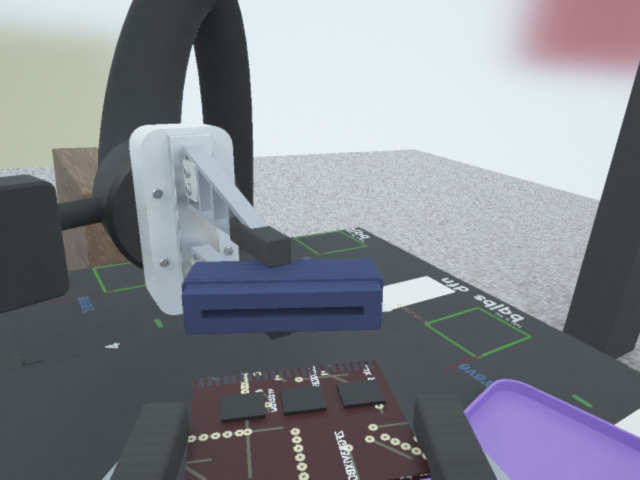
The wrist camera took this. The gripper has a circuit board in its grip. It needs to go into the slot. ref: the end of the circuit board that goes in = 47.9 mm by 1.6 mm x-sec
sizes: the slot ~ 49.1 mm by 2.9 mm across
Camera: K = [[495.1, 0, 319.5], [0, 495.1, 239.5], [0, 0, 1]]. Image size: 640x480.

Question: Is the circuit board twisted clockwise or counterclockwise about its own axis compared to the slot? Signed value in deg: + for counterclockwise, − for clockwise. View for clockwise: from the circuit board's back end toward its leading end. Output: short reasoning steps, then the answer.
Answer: Across its leading end, its midline runs from (196, 380) to (373, 362)
Matched to the slot, that would run from (196, 380) to (373, 362)
So it's rolled about 0°
=> 0

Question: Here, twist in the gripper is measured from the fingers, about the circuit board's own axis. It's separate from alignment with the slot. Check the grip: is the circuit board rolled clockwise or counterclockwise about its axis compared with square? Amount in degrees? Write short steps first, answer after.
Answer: Across its leading end, its midline runs from (196, 380) to (373, 362)
Square in the fingers, that would run from (196, 380) to (373, 362)
So it's rolled about 0°
=> 0°

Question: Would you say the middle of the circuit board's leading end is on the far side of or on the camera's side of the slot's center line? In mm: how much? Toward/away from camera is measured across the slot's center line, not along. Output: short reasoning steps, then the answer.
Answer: Leading end at (287, 371), slot at (283, 312)
Gap along the axis ≈ 21.3 mm
Pushed straight in, it lands at (289, 332)
Its miss has a component of 19.8 px away from the camera
Scale that way ≈ 2.98 px/mm
Offset = 19.8 / 2.98 = 6.6 mm
=> Far side, 6.6 mm
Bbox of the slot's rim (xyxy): [200, 306, 364, 318]
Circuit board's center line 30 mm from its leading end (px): (304, 453)
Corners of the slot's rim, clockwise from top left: (200, 309), (364, 306), (364, 314), (201, 318)
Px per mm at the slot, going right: 3.3
